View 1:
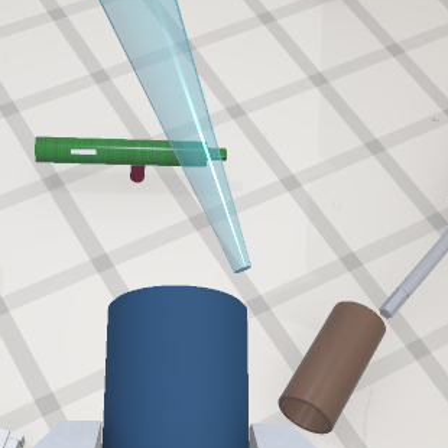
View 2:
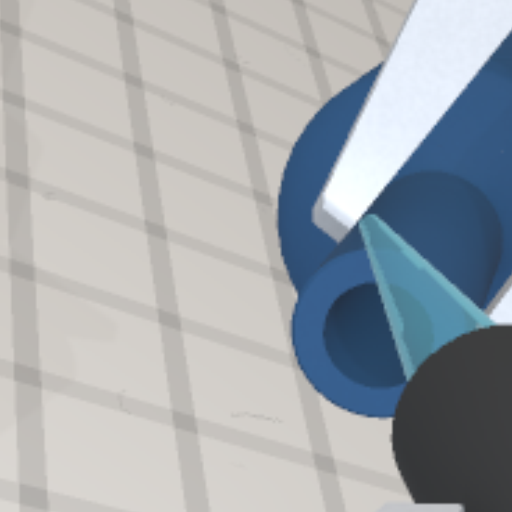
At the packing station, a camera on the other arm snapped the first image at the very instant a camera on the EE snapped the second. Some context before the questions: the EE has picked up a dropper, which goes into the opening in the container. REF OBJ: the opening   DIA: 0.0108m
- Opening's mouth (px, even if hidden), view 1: [177, 308]
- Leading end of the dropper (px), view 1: [242, 269]
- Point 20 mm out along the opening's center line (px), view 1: [179, 165]
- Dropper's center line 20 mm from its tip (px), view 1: [184, 116]
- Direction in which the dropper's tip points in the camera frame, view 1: [0.34, 0.92, -0.18]
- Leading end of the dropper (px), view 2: [370, 224]
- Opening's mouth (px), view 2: [378, 335]
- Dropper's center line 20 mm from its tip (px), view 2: [418, 300]
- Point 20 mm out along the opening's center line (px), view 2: [343, 397]
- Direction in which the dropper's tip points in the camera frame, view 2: [-0.34, -0.38, 0.86]
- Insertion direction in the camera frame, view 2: [0.00, -0.26, 0.96]
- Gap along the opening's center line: 2 mm
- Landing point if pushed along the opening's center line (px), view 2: [373, 220]
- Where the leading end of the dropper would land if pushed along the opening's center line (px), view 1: [243, 284]
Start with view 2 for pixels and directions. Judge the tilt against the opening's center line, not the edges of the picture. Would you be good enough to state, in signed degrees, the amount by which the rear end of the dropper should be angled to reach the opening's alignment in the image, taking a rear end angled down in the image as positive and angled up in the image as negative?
-8°
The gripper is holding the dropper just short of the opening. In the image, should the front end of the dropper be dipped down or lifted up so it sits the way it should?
down
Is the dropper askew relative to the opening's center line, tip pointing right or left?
Left
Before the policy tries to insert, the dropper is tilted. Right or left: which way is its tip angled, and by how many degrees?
Left, 20 degrees
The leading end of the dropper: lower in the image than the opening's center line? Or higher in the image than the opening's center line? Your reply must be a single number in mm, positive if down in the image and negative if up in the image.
-11
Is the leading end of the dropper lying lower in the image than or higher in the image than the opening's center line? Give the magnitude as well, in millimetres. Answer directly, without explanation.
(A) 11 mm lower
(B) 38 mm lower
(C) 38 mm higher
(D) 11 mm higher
D
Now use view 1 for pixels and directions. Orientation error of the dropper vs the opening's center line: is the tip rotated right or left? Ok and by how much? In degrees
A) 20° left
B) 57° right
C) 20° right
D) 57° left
C
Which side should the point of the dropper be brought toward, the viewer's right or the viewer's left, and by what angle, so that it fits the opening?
The viewer's left, 20°
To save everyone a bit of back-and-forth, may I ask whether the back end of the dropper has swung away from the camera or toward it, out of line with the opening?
Toward
